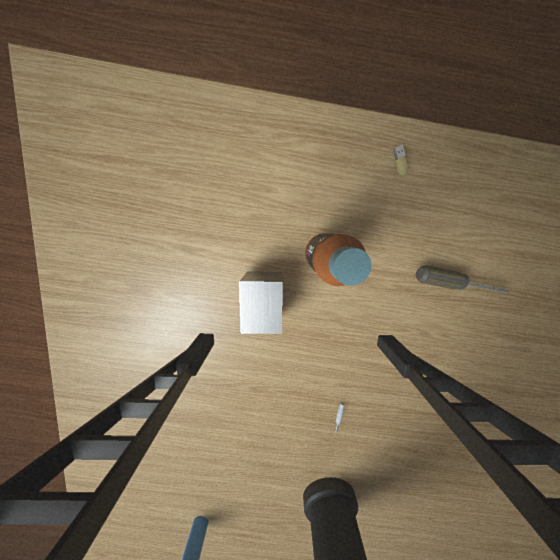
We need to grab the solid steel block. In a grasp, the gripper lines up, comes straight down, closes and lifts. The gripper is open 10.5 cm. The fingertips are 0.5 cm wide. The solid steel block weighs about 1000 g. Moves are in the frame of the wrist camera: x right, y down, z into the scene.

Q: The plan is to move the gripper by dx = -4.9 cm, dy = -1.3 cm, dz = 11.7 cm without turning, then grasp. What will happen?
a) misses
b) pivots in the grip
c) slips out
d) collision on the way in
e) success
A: e

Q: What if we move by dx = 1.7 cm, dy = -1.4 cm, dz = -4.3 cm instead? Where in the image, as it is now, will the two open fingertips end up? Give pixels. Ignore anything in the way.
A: (220, 335) and (464, 337)

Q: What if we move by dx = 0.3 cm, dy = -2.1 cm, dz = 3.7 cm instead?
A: (232, 300) and (358, 301)
